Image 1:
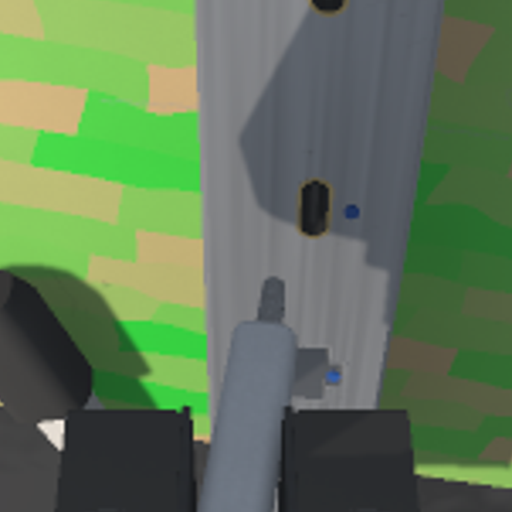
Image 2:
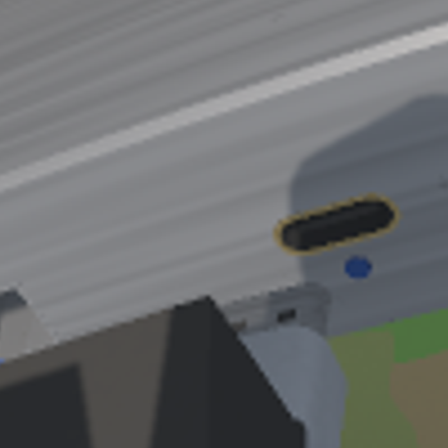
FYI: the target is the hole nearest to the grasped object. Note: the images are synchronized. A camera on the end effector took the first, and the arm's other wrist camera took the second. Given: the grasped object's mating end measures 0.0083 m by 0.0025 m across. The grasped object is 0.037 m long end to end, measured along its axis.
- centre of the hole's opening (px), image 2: (336, 225)
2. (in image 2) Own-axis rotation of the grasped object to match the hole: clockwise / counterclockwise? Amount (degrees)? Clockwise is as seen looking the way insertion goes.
0.0 degrees
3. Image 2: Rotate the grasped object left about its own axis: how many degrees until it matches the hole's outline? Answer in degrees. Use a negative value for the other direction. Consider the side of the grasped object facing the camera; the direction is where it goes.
0.0
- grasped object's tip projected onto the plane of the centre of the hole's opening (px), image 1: (278, 224)
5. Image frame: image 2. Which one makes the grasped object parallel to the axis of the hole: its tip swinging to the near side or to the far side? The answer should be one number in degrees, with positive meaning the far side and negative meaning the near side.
-3.6
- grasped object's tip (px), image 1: (273, 298)
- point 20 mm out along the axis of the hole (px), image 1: (310, 343)
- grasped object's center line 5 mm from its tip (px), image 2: (265, 352)
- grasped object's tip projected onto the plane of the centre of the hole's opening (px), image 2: (280, 195)
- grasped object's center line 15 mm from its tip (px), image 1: (254, 411)
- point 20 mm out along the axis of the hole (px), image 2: (333, 423)
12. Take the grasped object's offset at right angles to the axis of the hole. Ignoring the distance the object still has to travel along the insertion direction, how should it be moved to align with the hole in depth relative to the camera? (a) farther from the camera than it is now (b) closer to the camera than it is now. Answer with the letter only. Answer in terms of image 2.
a
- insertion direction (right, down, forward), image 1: [0.07, -0.77, 0.64]
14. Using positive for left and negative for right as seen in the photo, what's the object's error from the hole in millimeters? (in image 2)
+4.3 mm
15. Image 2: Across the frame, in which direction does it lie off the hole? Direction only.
left
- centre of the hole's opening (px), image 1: (314, 209)
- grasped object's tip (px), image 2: (274, 303)
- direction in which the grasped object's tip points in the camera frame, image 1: [0.16, -0.79, 0.60]
